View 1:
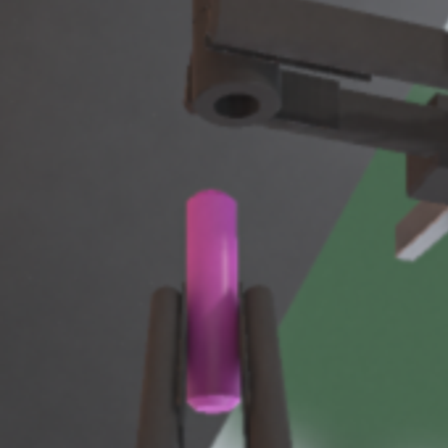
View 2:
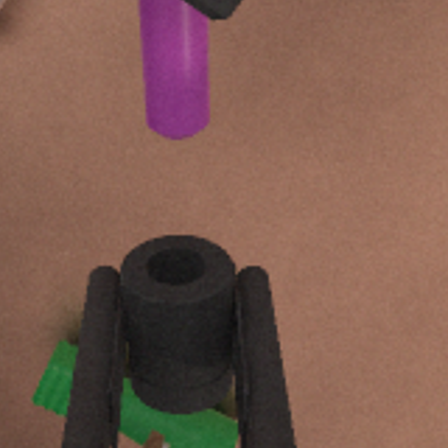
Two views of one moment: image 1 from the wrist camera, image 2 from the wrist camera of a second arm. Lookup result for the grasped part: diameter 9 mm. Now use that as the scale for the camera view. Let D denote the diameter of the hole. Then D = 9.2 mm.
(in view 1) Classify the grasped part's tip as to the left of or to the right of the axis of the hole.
Left
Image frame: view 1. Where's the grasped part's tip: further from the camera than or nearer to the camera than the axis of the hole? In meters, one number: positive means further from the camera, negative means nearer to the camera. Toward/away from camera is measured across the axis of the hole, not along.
-0.002
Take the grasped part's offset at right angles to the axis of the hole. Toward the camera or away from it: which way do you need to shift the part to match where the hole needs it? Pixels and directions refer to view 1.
Away
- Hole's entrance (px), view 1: (237, 106)
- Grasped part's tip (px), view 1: (211, 197)
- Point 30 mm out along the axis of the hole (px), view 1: (240, 252)
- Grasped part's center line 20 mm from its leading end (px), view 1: (212, 301)
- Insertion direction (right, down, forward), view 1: [-0.01, -0.96, 0.29]
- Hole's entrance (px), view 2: (176, 265)
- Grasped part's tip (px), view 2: (178, 129)
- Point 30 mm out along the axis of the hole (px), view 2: (167, 81)
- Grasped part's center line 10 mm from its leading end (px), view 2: (175, 62)
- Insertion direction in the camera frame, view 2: [0.04, 0.79, 0.61]
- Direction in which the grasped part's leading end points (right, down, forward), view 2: [0.04, 0.79, 0.61]
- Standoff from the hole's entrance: 0.020 m
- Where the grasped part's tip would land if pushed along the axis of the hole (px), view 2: (182, 244)
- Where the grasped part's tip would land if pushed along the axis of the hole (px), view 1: (209, 100)
